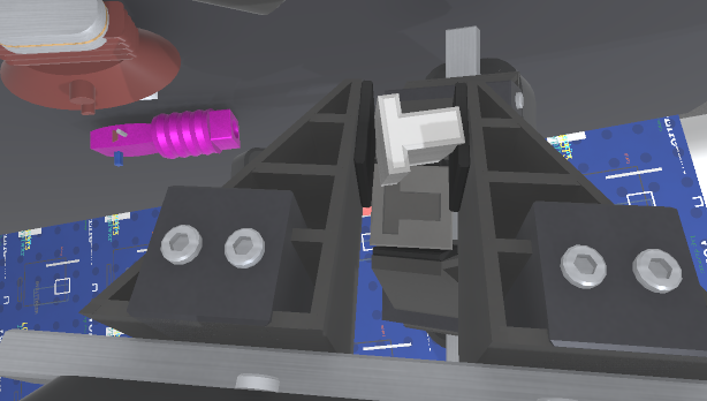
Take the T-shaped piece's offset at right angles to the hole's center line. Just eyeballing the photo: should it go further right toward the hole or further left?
It should go further right.
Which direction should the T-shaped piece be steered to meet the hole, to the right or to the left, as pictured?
It should be steered to the right.
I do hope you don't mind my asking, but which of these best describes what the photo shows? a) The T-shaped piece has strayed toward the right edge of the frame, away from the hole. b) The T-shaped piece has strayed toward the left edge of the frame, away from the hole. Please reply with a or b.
b
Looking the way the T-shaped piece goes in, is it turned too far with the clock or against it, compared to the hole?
Against it
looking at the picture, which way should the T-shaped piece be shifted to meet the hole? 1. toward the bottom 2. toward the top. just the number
1
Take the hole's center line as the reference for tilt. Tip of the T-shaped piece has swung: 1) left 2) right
1
